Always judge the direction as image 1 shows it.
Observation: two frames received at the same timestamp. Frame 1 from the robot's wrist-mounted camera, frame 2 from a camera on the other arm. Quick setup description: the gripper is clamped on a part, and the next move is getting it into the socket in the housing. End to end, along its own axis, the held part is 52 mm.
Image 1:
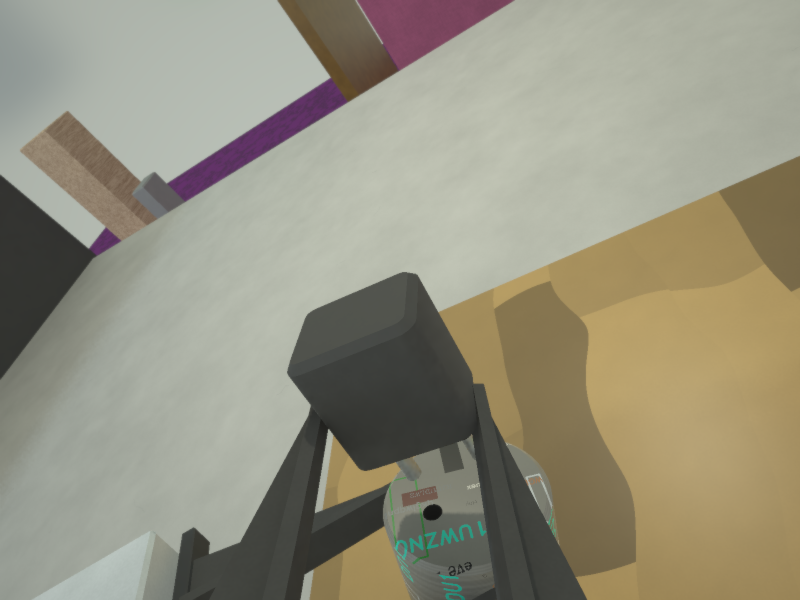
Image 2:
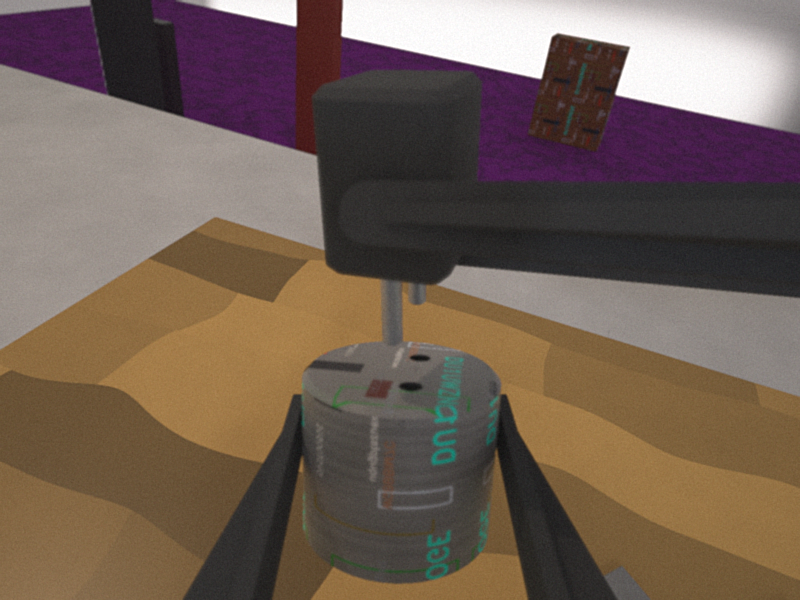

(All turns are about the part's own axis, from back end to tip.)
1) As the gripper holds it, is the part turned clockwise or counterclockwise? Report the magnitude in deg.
Clockwise, 3°
